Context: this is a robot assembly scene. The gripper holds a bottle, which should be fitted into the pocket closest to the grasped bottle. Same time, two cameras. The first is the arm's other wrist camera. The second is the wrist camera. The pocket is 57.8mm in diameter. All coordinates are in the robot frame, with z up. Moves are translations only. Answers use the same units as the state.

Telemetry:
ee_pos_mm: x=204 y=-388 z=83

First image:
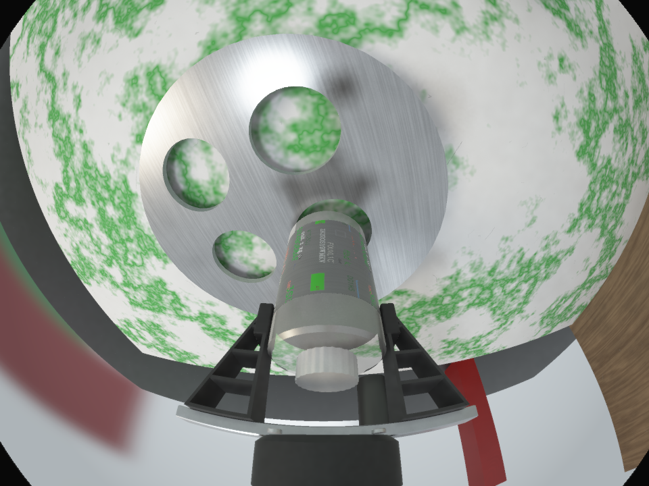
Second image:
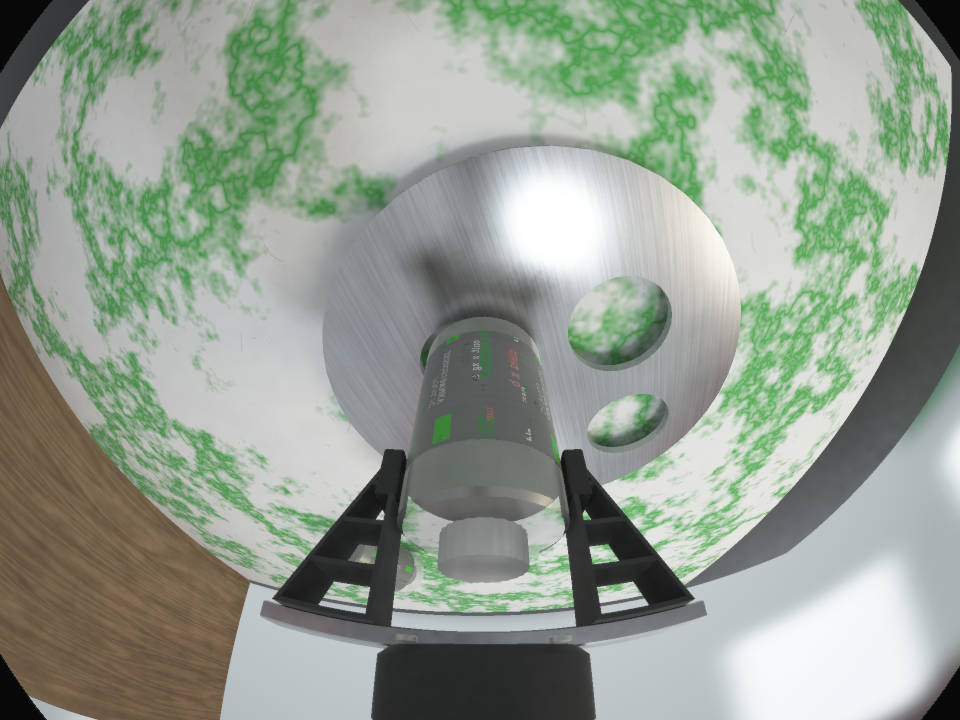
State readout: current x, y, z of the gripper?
x=204 y=-388 z=83

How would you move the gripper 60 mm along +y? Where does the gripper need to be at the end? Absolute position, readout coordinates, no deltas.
x=204 y=-328 z=83
